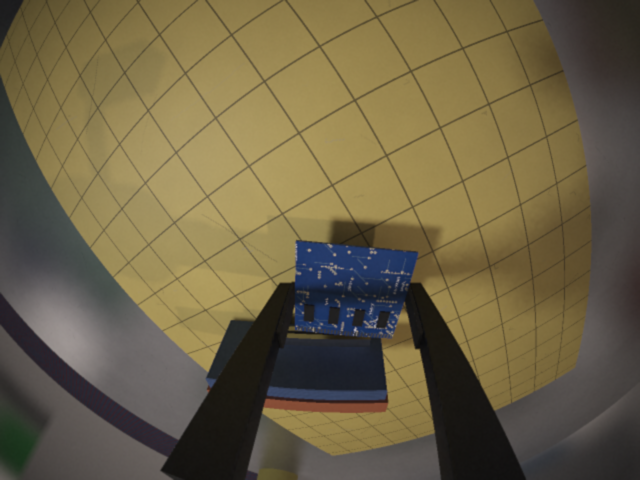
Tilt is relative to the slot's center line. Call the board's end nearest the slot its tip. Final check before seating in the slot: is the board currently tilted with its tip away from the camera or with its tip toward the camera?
It is tilted with its tip 2° away from the camera.

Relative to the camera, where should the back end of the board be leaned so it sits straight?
Away from the camera

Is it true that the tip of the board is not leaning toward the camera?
Yes

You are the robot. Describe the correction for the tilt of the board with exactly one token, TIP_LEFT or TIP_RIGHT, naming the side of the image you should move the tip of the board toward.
TIP_RIGHT

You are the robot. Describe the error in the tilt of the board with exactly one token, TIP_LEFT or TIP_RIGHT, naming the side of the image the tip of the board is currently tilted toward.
TIP_LEFT

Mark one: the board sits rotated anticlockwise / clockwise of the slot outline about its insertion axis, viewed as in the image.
clockwise

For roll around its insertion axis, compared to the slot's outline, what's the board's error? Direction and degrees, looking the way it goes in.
Clockwise 2°

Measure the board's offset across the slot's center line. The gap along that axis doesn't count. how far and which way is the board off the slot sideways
17.3 mm right

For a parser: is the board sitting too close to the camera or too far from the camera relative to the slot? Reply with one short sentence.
It is too close to the camera.
